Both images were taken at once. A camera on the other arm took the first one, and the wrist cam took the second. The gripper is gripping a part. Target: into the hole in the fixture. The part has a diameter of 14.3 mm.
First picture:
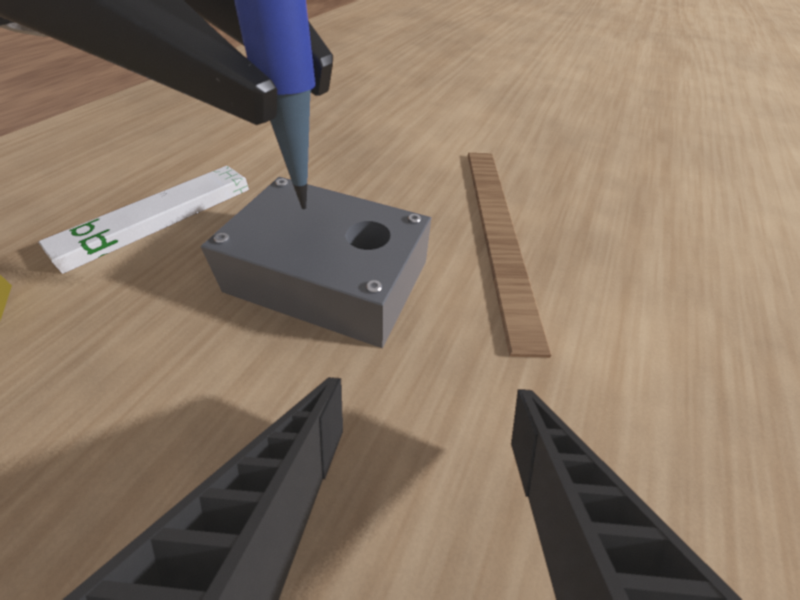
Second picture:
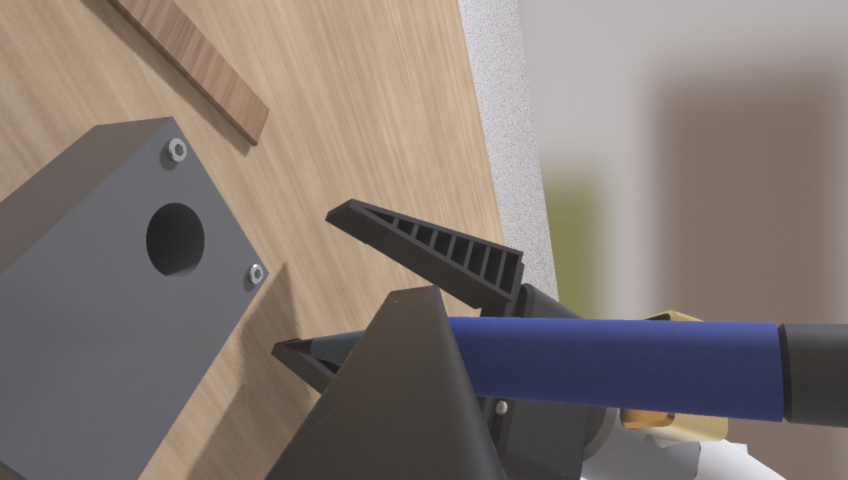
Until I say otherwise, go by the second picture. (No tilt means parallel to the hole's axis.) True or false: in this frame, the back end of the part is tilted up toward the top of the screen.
True
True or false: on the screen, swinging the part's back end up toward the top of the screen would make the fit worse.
True
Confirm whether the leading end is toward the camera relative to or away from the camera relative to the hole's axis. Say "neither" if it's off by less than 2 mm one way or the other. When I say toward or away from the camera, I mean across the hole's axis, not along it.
Away
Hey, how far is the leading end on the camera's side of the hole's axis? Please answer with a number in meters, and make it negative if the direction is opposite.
-0.0102
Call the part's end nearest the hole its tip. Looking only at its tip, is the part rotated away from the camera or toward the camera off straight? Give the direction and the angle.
Away from the camera, 5.0°
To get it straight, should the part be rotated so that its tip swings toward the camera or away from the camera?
Toward the camera
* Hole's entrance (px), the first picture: (368, 234)
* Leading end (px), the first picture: (303, 208)
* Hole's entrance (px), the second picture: (177, 240)
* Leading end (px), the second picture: (286, 345)
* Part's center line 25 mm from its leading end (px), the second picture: (383, 351)
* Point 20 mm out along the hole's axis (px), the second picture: (249, 239)
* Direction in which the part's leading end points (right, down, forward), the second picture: [-0.89, 0.04, 0.46]
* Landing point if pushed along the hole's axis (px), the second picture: (202, 339)
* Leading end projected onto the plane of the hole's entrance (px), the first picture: (314, 265)
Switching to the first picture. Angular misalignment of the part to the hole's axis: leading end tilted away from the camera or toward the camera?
Toward
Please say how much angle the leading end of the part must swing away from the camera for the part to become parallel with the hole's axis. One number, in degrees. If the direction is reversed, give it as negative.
+5.2
